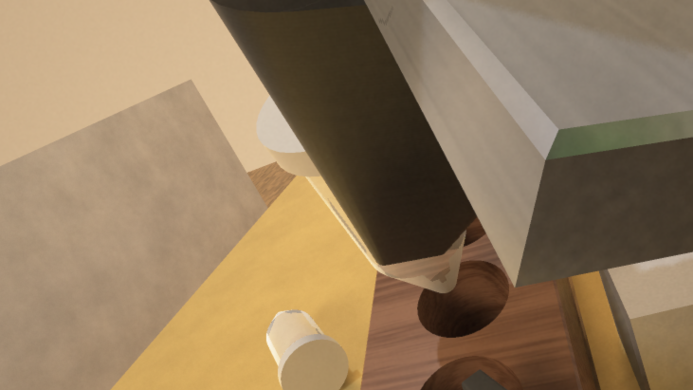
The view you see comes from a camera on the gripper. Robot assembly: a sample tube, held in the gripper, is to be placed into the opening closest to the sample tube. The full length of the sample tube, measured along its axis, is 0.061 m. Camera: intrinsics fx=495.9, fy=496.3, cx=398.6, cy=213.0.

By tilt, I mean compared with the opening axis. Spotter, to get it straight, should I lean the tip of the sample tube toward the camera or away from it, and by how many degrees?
Toward the camera, 10°

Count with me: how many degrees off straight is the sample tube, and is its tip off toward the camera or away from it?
10 degrees, away from the camera.

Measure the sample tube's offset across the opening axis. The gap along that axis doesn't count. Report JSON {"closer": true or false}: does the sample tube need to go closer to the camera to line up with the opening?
{"closer": false}

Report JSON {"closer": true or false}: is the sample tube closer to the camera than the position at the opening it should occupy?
{"closer": true}

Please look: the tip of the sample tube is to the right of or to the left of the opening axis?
left
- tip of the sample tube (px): (445,282)
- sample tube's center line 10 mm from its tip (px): (432,260)
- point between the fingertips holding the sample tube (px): (389,193)
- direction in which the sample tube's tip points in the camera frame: [0.38, 0.62, 0.69]
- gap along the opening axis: 10.0 mm
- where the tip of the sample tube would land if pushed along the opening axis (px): (459,307)
